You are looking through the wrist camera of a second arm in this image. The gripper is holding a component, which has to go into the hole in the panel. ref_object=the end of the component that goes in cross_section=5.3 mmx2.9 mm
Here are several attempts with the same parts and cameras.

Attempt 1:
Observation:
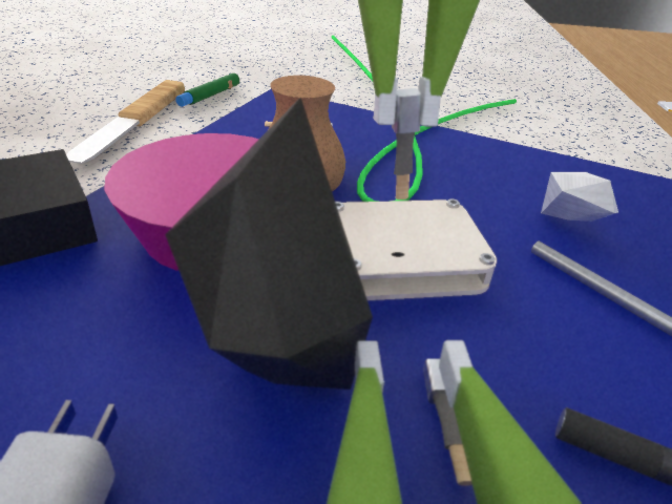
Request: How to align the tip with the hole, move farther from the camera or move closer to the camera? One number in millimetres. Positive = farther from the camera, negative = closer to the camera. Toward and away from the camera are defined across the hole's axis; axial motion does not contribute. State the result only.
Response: -6.9
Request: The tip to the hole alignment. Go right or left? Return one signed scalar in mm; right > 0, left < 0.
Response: +2.2
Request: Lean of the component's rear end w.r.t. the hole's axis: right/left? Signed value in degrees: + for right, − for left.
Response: -5.0
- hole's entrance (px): [398, 254]
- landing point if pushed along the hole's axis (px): [394, 244]
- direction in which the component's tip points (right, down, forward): [0.03, 0.78, 0.62]
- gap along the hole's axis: 23.7 mm

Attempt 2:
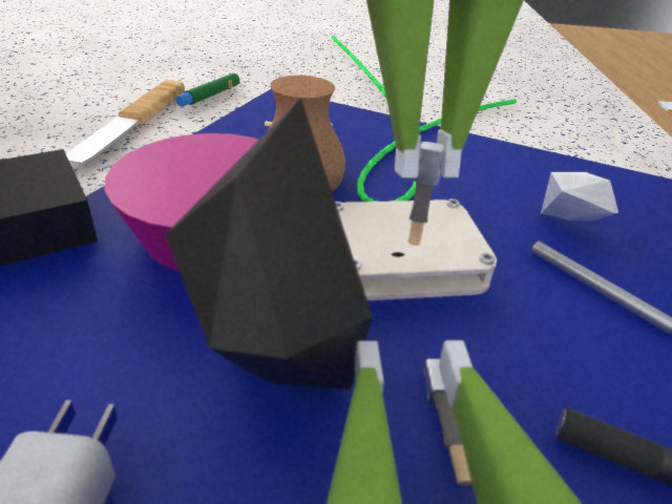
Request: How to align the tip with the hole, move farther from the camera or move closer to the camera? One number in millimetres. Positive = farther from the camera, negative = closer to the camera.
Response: -2.7
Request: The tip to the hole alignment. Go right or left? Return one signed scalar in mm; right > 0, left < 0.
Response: -5.8
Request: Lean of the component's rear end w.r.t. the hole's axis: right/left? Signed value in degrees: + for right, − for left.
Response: 0.0
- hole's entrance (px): [398, 254]
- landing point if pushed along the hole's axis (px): [412, 253]
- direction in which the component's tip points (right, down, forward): [-0.06, 0.80, 0.60]
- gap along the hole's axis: 5.2 mm

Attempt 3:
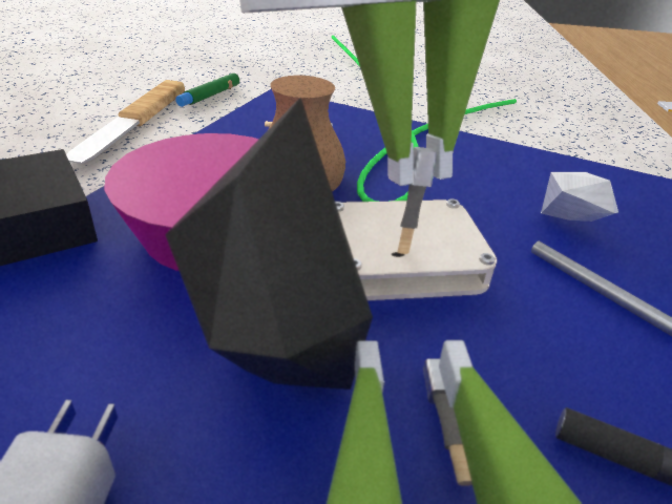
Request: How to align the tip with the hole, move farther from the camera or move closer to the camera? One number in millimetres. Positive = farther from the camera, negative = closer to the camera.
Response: -1.2
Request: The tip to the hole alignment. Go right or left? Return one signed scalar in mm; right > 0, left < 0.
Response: -2.0
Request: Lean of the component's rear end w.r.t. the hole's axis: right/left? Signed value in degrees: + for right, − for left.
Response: +2.4
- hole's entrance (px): [398, 254]
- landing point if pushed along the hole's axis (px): [402, 253]
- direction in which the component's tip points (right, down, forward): [-0.15, 0.91, 0.38]
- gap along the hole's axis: 0.6 mm

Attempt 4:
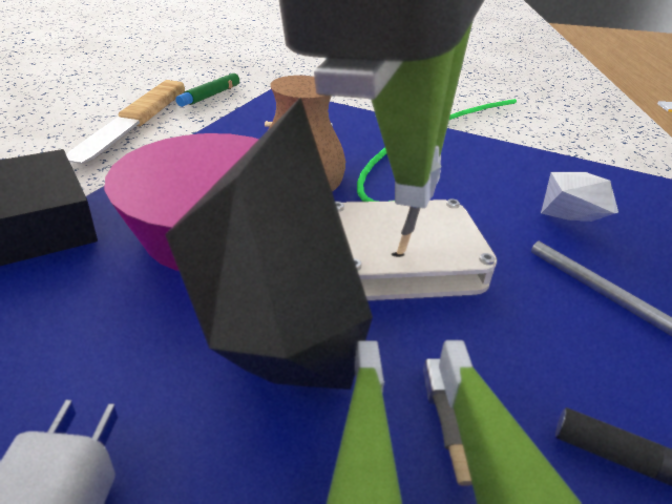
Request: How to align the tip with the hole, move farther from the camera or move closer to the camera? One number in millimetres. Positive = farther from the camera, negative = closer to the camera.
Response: +0.4
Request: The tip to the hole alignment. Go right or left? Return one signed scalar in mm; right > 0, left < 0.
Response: -1.1
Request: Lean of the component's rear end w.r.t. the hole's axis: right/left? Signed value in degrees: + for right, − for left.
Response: +5.8
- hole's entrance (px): [398, 254]
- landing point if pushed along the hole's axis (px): [400, 255]
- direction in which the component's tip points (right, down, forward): [-0.14, 0.70, 0.70]
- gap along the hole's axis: 2.5 mm
